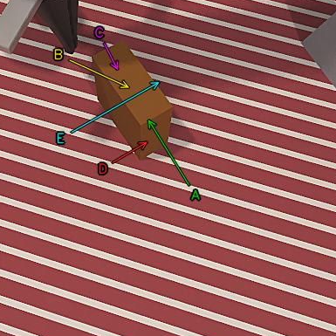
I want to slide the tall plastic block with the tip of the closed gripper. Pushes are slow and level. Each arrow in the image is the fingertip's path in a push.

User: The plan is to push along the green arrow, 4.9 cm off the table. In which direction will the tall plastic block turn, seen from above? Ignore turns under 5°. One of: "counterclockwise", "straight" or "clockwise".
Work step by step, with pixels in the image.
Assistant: The push goes from (189, 185) to (148, 120).
In the image, it goes mostly up.
The center of mass is at (131, 102). Projected to the push's height, it's at (131, 91).
The push's line passes through the center of mass.
Pushing up, through the center of mass, slides it with almost no turn.
Answer: straight
